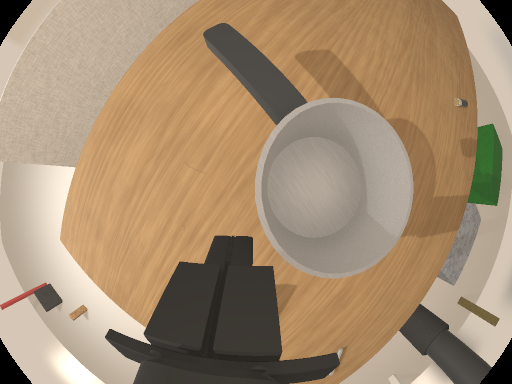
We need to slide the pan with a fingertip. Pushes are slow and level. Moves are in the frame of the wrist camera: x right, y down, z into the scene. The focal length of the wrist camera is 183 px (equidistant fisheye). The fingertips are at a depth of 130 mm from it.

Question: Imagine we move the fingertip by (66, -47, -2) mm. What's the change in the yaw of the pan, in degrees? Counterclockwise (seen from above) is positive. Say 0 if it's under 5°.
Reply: 0

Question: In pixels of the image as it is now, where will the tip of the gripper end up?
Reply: (324, 184)

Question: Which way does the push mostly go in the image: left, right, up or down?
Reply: right

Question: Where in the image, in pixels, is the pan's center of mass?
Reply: (323, 181)
